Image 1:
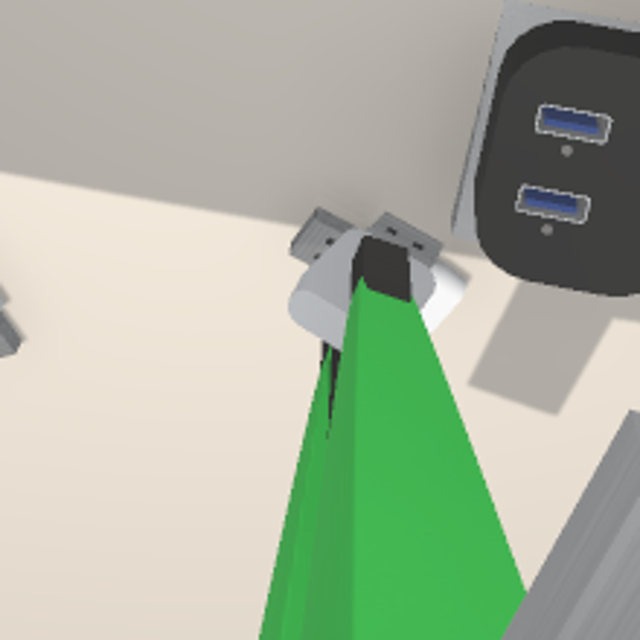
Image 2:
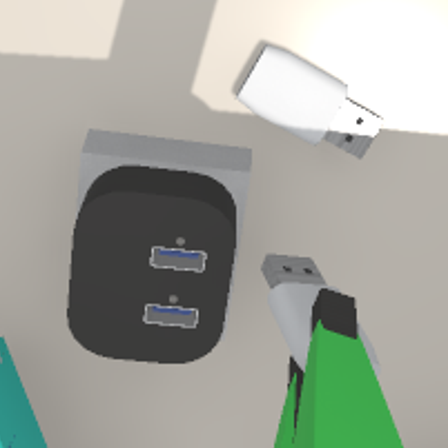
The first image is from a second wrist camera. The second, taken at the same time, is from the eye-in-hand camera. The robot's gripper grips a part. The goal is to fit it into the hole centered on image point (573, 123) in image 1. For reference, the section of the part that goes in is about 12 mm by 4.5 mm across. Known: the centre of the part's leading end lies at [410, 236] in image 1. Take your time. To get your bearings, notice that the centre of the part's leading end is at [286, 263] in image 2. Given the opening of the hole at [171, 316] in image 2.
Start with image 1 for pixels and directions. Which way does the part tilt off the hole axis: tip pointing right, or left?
Right
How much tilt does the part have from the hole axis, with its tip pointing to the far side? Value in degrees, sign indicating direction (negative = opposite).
9
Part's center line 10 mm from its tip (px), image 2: [300, 290]
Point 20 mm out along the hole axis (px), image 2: [163, 368]
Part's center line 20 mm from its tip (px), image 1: [371, 282]
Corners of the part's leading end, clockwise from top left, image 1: [386, 210], [444, 243], [435, 263], [377, 230]
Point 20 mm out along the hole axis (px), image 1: [586, 175]
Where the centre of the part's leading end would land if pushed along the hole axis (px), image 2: [284, 244]
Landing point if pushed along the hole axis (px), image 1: [412, 213]
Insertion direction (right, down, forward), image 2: [-0.05, -0.36, 0.93]
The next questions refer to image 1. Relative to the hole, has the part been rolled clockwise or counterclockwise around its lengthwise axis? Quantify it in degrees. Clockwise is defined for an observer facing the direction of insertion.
11° clockwise
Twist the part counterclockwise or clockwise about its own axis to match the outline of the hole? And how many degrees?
11° counterclockwise
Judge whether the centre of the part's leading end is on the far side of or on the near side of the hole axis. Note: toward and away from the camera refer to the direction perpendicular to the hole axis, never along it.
Far side
